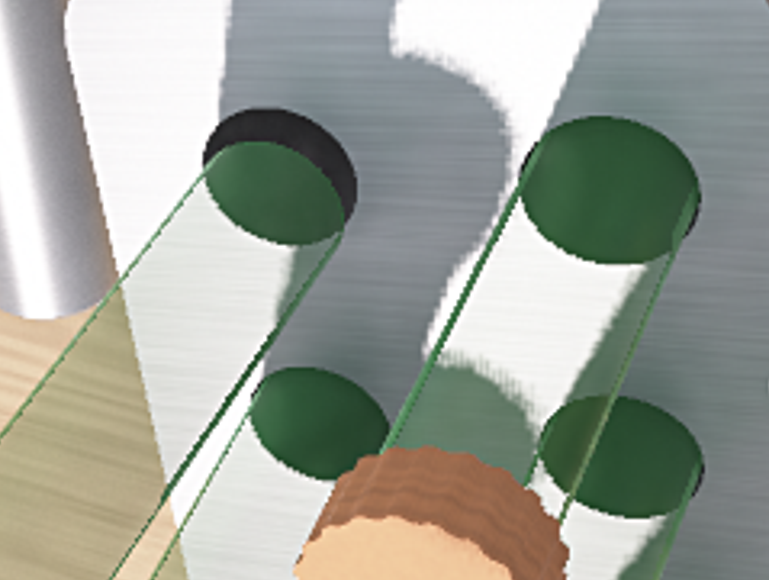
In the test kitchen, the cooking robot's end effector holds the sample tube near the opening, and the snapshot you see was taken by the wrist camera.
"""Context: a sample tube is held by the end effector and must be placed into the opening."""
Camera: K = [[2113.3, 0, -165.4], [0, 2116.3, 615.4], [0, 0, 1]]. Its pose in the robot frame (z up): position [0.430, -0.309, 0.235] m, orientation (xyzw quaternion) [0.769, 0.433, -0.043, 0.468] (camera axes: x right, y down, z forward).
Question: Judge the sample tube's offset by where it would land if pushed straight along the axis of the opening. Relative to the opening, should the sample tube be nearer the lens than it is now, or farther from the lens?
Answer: Nearer

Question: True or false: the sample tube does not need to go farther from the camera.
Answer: True

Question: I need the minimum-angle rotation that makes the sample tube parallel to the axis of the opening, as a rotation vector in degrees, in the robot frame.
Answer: [-1, 2, 0]

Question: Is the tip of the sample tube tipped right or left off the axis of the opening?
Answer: right

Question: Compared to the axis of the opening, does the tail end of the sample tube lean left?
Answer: yes

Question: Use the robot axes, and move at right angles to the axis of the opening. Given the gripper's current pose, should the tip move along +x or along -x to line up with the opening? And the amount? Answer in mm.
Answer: 1 mm -x

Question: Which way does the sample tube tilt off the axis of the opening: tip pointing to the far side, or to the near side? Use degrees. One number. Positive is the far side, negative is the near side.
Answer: 0

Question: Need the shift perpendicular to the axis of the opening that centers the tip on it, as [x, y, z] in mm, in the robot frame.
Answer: [-1.3, 0.3, 0.0]
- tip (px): (274, 203)
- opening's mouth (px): (278, 178)
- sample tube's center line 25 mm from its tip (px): (168, 349)
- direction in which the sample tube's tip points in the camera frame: [0.51, -0.66, 0.55]
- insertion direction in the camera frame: [0.47, -0.68, 0.56]
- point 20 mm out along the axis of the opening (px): (204, 297)
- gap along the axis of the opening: 3 mm
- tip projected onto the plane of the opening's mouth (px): (283, 189)
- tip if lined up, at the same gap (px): (269, 192)
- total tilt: 3°
